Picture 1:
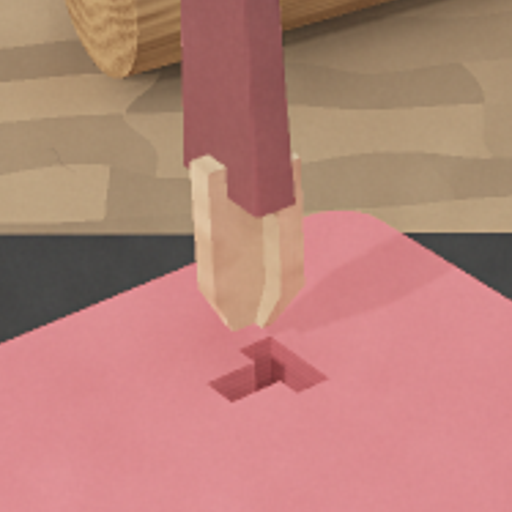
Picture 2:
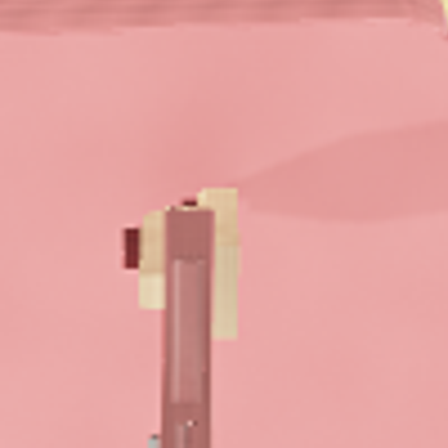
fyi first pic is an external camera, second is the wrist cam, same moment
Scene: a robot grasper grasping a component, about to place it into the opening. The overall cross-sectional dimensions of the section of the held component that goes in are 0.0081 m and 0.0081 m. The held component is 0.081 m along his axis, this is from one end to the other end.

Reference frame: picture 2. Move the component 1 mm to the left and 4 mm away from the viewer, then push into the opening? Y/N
No. Turn the component 3° anticlockwise, as seen from its rear end. Then make that move, and slide it straight in.
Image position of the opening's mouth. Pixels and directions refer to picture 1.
(259,374)
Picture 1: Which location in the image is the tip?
(245,322)
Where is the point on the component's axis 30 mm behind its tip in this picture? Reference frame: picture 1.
(230,28)
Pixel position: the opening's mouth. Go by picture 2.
(172,246)
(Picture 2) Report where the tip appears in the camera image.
(189,213)
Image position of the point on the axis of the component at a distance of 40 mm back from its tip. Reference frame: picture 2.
(186,412)
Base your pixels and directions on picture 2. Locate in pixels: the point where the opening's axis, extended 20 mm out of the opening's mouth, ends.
(169,337)
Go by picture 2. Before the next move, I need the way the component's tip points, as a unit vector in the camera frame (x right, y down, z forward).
[0.01, -0.46, 0.89]
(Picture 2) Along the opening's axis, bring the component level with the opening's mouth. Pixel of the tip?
(189,201)
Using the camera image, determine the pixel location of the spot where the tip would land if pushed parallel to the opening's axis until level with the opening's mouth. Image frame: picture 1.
(247,348)
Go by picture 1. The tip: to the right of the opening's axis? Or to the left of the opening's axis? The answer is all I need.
Left
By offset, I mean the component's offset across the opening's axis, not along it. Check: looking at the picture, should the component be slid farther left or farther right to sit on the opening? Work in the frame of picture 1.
Farther right
